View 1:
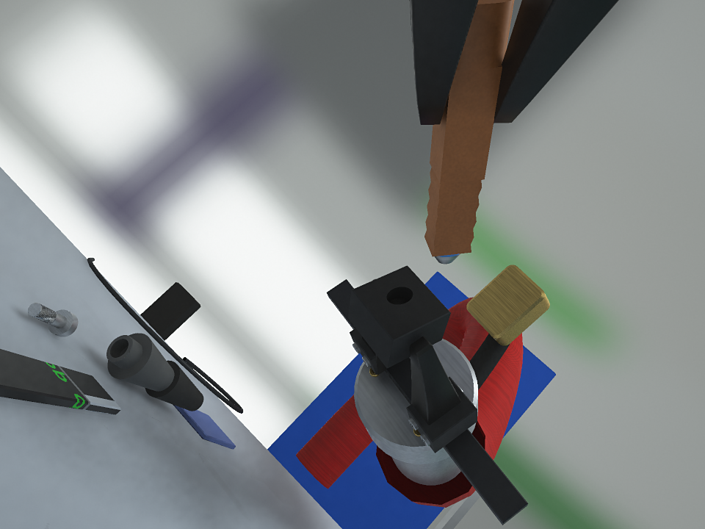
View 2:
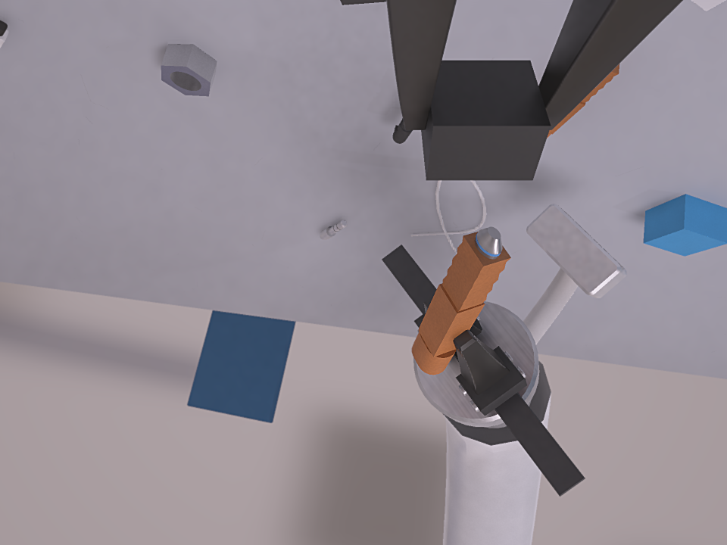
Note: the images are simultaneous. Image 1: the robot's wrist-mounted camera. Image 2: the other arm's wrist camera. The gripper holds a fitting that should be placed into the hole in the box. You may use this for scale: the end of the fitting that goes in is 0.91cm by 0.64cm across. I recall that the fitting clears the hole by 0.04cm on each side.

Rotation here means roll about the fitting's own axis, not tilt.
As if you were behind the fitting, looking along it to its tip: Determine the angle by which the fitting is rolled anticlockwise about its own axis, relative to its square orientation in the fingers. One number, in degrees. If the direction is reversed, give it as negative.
7
